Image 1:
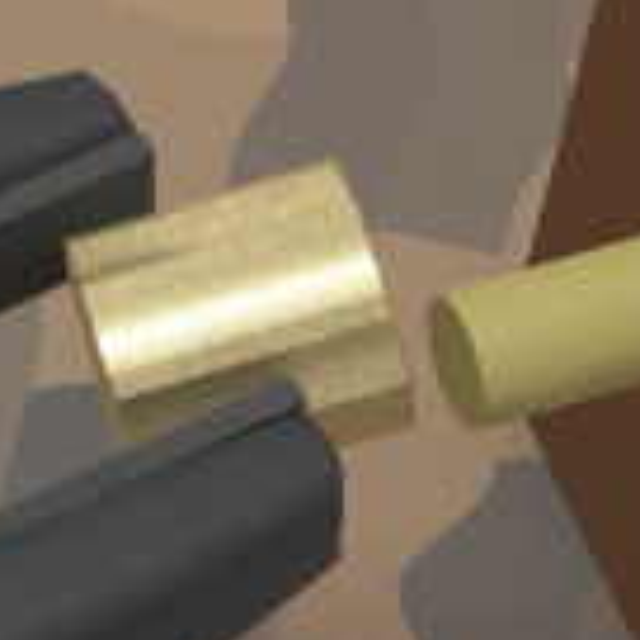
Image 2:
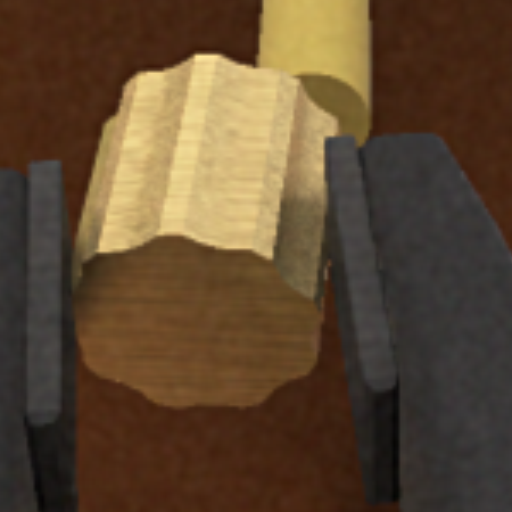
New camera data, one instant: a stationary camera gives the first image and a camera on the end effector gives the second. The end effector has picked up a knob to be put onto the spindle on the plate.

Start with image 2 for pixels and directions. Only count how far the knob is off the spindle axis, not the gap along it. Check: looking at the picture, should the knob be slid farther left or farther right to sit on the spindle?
Farther right
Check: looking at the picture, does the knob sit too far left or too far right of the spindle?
Too far left
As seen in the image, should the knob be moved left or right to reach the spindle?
Right
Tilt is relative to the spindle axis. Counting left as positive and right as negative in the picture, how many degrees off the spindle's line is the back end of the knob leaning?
4°
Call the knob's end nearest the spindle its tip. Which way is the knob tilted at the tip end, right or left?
Right
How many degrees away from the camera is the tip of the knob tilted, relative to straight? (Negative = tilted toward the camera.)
-11°
